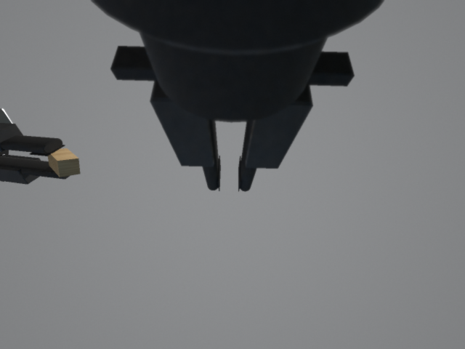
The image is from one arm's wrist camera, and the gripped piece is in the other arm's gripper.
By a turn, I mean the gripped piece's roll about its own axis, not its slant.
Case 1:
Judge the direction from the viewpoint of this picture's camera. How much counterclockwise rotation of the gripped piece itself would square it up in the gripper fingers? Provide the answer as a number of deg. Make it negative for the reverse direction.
19.2
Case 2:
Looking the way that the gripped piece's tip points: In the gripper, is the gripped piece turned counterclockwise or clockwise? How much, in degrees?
Counterclockwise, 19.2°
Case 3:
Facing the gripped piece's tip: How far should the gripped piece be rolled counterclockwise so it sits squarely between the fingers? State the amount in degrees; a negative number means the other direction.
19.2
